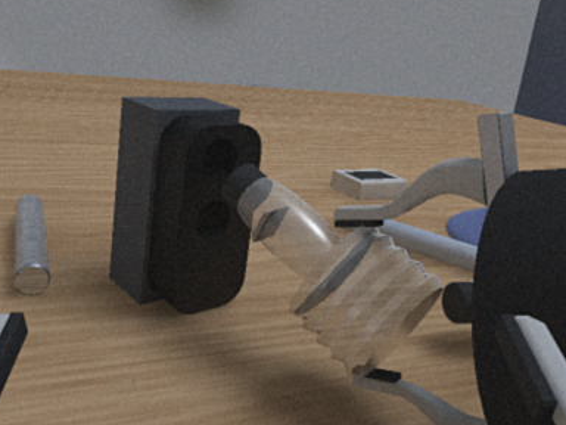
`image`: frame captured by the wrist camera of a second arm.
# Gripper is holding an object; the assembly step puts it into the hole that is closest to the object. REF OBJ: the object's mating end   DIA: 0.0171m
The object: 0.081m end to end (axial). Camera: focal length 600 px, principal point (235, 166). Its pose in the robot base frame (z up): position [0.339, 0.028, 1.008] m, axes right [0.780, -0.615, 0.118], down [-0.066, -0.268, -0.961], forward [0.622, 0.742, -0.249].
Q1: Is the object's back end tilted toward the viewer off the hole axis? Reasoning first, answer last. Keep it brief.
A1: If it were straight, the object would be seen about 43° from end-on
It's seen about 63° from end-on
Its back end leans 63 - 43 = 20° away from the viewer, so its tip points toward the viewer
Answer: no

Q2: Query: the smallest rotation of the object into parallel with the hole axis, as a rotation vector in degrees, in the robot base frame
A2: [-23, 0, -11]

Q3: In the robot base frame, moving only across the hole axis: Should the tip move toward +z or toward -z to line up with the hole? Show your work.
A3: Move toward the bottom of the picture ≈ -4.8 mm, along [-0.38, 0.00, -0.92]
Move away from the viewer ≈ -1.5 mm, along [0.92, 0.00, -0.38]
z: -4.8 × -0.92 + -1.5 × -0.38 = 5.0 mm
Answer: +z

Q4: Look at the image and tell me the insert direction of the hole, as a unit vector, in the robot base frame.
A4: [0.00, 1.00, 0.00]

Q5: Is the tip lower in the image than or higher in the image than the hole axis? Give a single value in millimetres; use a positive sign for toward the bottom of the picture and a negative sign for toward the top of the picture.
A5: 4.8

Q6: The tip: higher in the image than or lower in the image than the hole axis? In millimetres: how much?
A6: lower, 4.8 mm

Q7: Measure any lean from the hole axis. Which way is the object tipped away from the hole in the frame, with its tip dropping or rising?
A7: rising

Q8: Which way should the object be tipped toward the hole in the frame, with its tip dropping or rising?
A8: dropping

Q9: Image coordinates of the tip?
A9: (238, 180)

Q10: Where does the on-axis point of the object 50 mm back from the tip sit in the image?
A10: (332, 268)

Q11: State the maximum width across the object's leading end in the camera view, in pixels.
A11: 42 px

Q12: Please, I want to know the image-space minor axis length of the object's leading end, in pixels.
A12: 19 px

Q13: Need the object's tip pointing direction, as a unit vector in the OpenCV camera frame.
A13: [-0.65, -0.60, 0.47]

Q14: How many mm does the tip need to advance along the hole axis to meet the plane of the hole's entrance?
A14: 12.9 mm

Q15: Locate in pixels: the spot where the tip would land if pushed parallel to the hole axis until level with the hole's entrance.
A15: (218, 171)

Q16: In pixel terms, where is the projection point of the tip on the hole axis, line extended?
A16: (240, 167)

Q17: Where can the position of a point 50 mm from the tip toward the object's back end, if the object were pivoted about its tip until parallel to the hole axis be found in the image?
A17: (333, 224)
